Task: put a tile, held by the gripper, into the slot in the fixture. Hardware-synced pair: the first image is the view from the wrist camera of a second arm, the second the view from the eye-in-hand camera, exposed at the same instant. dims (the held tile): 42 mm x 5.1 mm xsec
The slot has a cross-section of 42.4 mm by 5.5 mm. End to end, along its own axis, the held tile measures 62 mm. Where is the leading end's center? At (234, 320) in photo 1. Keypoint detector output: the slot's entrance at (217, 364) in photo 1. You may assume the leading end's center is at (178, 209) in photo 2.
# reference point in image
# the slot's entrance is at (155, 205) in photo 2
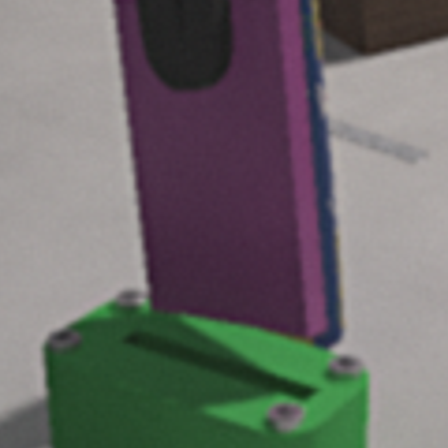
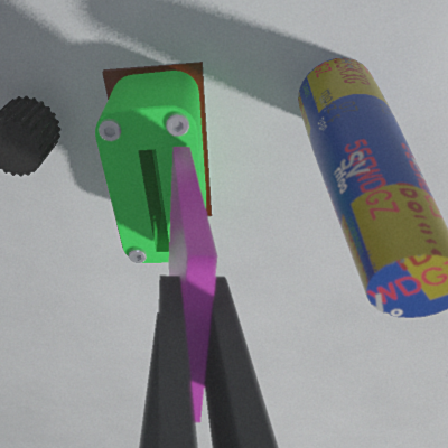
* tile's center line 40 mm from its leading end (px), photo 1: (213, 111)
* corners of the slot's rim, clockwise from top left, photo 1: (119, 341), (137, 329), (321, 389), (304, 402)
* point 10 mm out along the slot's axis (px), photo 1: (216, 317)
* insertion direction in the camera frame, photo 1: [-0.01, 0.89, 0.46]
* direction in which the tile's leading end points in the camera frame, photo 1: [0.08, 0.96, 0.27]
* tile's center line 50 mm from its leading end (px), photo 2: (190, 310)
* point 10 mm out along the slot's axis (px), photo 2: (152, 223)
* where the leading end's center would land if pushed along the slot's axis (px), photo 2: (179, 200)
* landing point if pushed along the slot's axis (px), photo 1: (235, 344)
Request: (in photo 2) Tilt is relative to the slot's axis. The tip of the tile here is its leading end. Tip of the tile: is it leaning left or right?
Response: Left.
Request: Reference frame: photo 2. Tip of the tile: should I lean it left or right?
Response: Right.
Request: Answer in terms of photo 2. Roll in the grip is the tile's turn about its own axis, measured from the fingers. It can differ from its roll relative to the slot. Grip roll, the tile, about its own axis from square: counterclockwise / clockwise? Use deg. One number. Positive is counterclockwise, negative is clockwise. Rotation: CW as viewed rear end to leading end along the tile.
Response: 0.0
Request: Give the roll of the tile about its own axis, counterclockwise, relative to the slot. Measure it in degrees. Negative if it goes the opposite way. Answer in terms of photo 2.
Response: -8.1
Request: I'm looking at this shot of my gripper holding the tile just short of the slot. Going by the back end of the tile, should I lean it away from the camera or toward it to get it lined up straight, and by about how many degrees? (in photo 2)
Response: Away from the camera, 11.6°
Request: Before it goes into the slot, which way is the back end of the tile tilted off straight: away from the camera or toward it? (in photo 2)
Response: The back end is tilted 11.6° toward the camera.
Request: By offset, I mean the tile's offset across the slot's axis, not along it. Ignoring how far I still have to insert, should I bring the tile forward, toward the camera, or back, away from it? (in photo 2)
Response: I should bring it back.
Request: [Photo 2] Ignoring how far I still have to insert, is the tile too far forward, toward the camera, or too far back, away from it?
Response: It's too far forward.
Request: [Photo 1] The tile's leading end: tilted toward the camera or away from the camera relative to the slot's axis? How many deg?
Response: toward, 11.7°
